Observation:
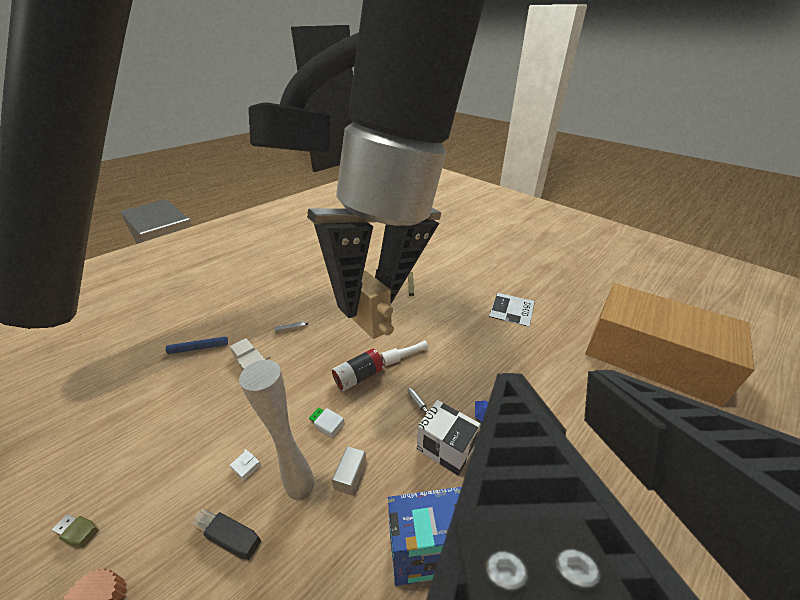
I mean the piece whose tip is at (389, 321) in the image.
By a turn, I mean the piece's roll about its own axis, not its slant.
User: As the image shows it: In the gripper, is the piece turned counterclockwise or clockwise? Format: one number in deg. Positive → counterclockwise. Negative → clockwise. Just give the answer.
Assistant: 14.3

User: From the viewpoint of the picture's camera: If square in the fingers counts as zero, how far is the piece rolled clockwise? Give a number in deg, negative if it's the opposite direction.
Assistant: -14.3

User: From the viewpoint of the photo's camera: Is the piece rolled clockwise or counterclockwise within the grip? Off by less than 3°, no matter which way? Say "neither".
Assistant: counterclockwise

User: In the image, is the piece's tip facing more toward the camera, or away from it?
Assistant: toward

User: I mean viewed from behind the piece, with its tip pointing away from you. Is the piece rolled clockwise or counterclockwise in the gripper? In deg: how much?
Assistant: clockwise, 14.3°
